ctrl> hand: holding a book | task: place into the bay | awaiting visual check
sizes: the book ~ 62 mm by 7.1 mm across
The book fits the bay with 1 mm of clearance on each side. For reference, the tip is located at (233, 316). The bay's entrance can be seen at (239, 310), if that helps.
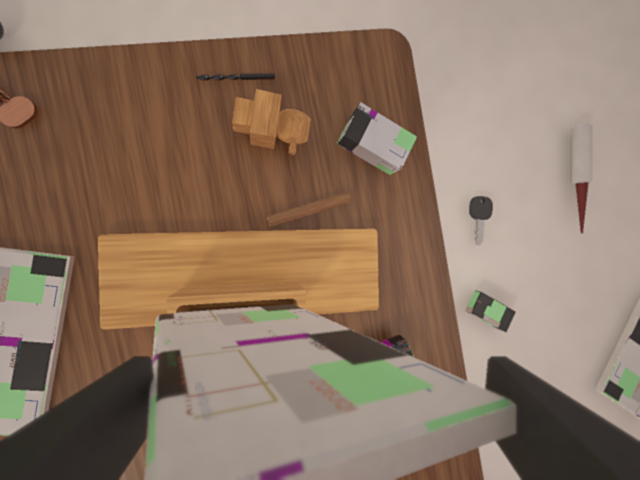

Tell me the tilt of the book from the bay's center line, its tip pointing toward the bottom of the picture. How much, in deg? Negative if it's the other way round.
+1

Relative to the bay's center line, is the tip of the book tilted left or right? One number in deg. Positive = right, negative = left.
-15

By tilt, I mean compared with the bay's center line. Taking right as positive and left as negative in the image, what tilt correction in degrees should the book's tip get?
15°

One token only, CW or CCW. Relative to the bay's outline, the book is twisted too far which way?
CW

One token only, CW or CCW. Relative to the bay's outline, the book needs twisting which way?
CCW

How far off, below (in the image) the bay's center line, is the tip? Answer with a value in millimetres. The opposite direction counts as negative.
-3.6

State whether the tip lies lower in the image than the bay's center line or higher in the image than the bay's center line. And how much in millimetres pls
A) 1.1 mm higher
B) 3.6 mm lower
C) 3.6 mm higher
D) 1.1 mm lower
C

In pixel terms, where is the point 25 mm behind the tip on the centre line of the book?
(246, 329)

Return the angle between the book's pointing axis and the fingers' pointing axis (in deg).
28

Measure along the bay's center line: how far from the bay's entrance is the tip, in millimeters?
Hard to tell from nearly end-on: probably 14 to 34 mm. A look from the side would settle it.

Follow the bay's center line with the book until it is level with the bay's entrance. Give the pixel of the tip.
(237, 303)

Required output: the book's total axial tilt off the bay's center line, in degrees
15
